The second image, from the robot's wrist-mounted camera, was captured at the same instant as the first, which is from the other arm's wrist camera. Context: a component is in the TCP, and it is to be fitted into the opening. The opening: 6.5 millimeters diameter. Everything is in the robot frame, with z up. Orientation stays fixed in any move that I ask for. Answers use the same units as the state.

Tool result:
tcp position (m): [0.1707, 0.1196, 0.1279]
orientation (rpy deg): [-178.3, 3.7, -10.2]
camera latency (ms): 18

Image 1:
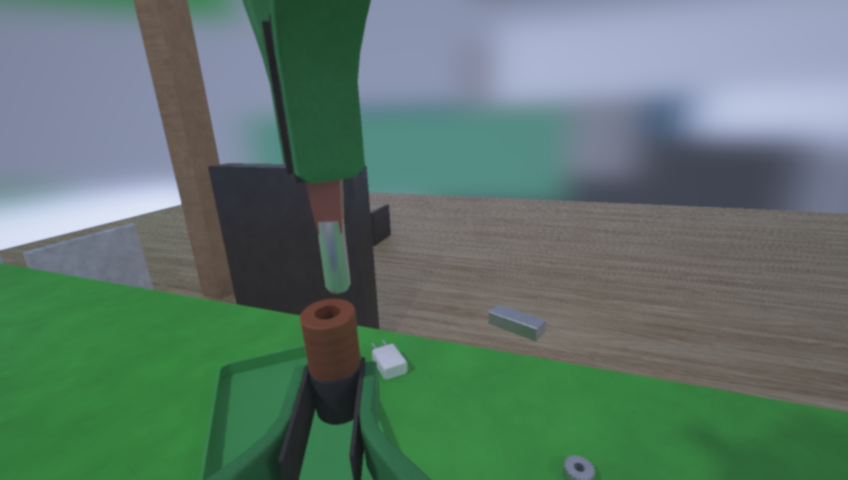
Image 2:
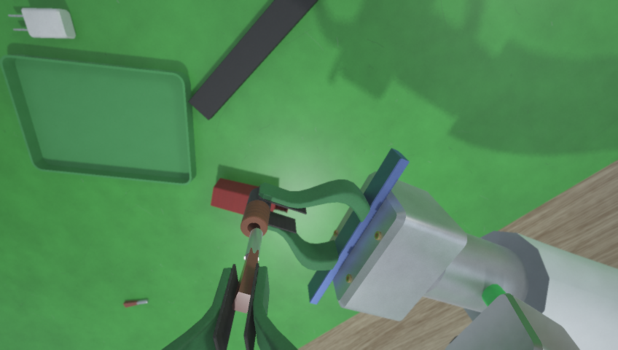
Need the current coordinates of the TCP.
[0.1707, 0.1196, 0.1279]
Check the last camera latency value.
18 ms
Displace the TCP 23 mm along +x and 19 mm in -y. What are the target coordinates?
[0.1937, 0.1006, 0.1279]
